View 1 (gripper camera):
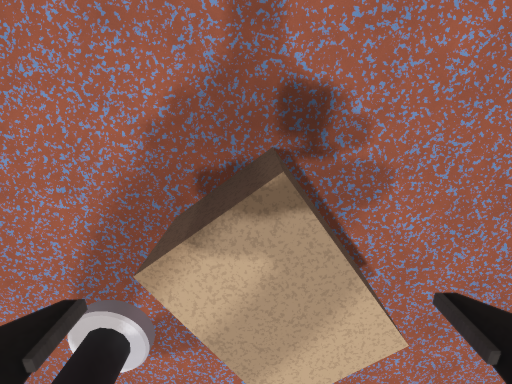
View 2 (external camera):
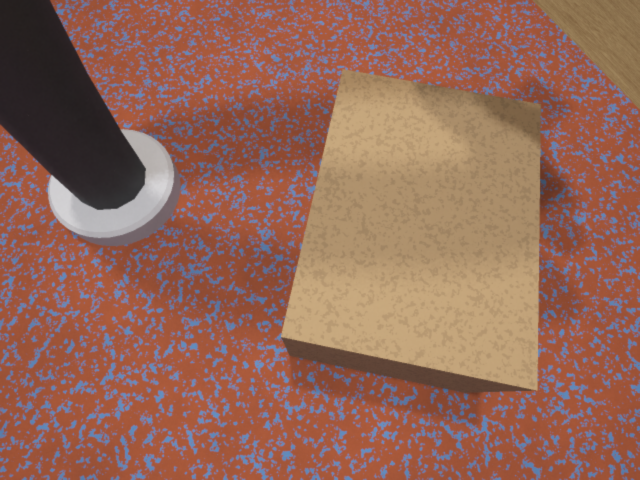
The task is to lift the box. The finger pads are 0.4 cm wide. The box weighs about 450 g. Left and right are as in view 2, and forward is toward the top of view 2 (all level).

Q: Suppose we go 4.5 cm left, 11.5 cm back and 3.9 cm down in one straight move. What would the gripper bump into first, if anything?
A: Nothing
